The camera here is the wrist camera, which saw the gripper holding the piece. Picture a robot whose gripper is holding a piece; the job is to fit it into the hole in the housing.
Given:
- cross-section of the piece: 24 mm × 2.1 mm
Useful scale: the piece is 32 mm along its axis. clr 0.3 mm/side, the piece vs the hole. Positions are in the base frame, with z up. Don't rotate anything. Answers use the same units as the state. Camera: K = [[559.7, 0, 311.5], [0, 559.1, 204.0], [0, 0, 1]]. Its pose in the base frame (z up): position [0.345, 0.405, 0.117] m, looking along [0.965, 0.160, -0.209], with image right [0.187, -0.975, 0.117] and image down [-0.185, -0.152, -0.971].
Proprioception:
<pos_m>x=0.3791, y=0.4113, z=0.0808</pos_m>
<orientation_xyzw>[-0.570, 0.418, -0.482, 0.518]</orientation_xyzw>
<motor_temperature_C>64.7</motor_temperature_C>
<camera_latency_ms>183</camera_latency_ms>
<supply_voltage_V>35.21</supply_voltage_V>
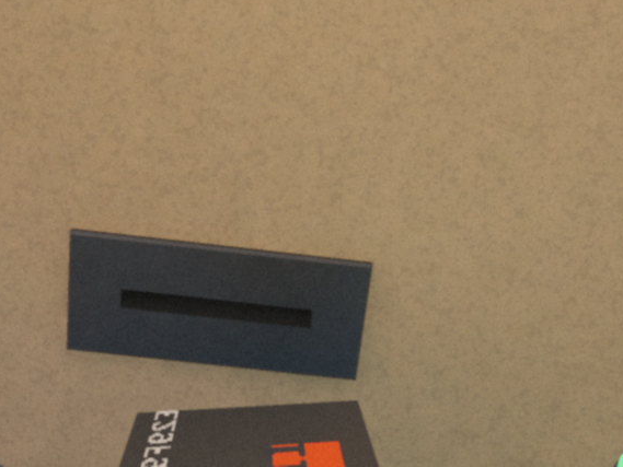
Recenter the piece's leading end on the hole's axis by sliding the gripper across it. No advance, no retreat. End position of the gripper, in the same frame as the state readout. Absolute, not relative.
x=0.3779, y=0.4174, z=0.0876
